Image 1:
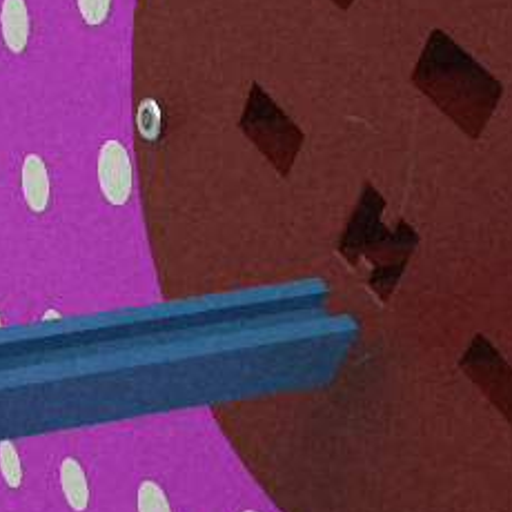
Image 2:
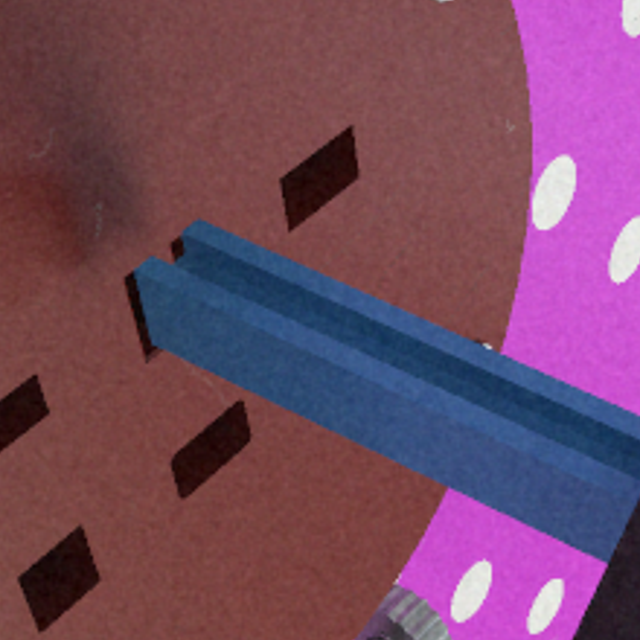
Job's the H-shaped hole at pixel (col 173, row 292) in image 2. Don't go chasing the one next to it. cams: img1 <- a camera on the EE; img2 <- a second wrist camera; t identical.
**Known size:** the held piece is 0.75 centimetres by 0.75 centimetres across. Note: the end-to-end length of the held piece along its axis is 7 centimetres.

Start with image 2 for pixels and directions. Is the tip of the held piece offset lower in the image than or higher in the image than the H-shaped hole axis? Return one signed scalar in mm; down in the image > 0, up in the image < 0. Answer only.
-1
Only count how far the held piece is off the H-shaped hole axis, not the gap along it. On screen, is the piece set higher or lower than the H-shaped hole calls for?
higher
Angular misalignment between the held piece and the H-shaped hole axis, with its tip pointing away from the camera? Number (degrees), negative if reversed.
-2
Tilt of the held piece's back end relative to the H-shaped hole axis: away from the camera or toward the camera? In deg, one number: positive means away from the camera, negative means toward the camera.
2
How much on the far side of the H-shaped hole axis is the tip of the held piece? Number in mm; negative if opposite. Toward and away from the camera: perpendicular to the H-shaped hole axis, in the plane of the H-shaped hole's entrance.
-8
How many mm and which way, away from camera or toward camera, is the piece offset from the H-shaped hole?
8 mm toward the camera.
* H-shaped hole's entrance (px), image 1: (373, 244)
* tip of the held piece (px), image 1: (323, 330)
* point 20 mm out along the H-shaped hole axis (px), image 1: (195, 280)
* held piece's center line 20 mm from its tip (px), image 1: (143, 360)
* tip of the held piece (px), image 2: (174, 281)
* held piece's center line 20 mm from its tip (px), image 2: (379, 376)
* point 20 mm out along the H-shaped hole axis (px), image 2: (357, 382)
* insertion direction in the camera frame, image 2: [-0.83, -0.42, 0.36]
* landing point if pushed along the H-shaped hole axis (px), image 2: (122, 256)
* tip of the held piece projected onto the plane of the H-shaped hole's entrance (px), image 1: (372, 319)
